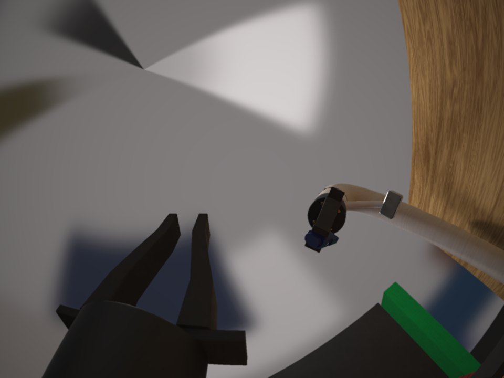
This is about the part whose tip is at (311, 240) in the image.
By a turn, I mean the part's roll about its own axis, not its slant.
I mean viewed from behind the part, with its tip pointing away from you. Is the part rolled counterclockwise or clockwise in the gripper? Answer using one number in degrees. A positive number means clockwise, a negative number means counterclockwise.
-6
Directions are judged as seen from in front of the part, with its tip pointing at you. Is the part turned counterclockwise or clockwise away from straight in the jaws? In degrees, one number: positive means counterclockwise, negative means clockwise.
-6
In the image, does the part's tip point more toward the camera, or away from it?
Toward
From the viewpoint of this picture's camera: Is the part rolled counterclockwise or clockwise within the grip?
Clockwise
